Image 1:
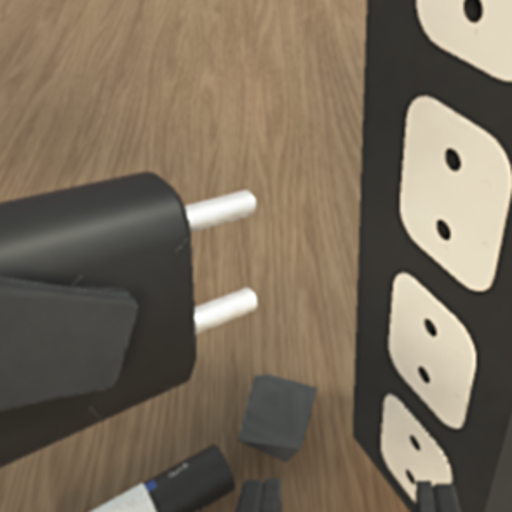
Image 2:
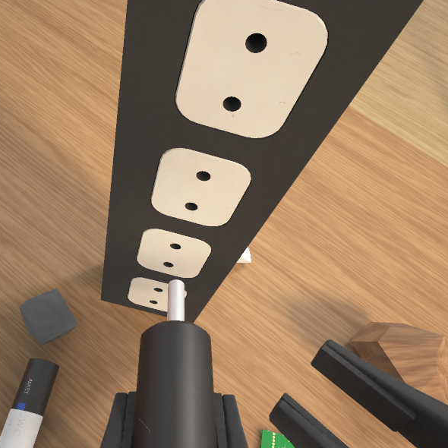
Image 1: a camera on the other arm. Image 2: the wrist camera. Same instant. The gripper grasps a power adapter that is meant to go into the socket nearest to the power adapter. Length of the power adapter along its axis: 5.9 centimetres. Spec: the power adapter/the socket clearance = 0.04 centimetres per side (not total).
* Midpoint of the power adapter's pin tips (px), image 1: (250, 251)
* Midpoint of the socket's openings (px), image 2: (197, 192)

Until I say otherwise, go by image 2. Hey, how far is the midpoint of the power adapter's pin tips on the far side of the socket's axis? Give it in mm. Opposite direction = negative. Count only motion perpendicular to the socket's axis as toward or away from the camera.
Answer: -6.9

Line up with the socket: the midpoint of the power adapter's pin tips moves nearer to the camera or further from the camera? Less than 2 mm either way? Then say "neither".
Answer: Further
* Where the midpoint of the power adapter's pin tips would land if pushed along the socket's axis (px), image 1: (450, 169)
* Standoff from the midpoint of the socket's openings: 46.9 mm
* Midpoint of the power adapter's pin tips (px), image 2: (176, 302)

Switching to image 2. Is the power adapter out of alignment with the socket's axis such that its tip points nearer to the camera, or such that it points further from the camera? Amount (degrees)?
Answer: 11° further

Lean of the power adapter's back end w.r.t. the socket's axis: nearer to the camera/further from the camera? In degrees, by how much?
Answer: 11° nearer

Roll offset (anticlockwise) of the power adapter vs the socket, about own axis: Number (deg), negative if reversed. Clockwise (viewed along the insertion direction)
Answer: 12

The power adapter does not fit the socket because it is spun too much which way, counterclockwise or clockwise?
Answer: counterclockwise
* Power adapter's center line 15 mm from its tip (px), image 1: (176, 277)

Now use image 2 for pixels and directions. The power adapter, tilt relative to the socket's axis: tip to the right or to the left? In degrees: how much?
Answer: 9° left
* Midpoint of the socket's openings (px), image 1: (447, 196)
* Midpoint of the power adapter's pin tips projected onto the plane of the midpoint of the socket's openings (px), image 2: (200, 180)
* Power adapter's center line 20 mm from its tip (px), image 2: (175, 370)
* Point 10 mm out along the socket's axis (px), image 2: (192, 213)
